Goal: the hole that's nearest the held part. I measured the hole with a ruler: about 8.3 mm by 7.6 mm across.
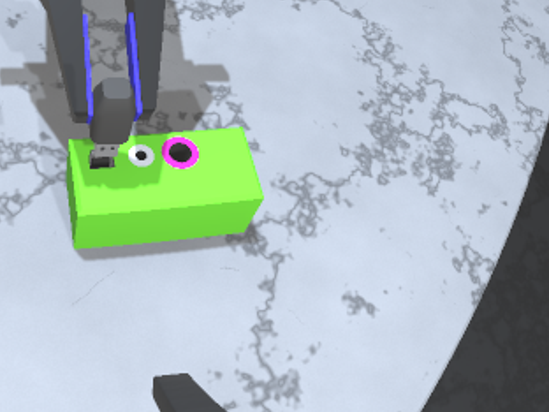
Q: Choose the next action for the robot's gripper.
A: Turn the held part 3° anticlockwise, as seen from its top. Shift the held part 1 mm to the left. Then guide it straight in.
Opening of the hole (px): [101, 158]
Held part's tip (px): [104, 148]
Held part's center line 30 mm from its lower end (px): [114, 97]
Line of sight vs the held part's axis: 33°
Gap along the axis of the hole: 6 mm
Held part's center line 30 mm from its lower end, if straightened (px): [112, 95]
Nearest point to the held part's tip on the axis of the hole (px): [102, 148]
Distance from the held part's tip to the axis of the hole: 1 mm
